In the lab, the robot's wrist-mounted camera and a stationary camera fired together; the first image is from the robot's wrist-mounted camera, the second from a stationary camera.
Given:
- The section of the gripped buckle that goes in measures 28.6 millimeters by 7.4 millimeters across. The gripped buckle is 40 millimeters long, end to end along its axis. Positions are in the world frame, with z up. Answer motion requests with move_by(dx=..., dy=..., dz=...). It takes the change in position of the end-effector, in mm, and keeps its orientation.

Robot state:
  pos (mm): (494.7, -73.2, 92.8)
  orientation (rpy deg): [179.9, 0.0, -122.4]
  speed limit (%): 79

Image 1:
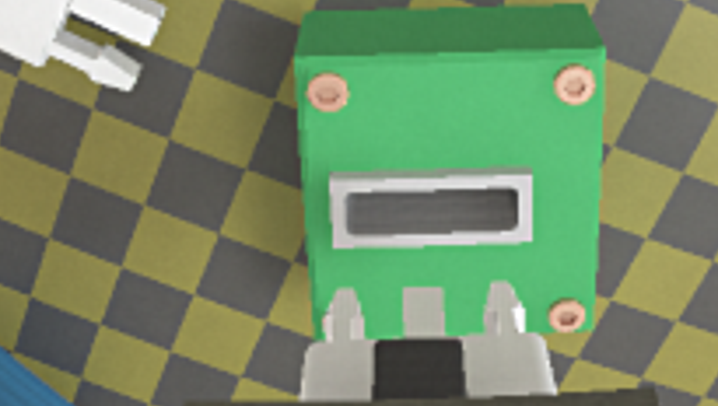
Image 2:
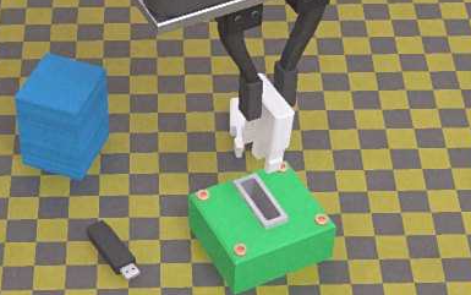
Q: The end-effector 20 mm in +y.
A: move_by(dx=0.0, dy=20.0, dz=0.0)
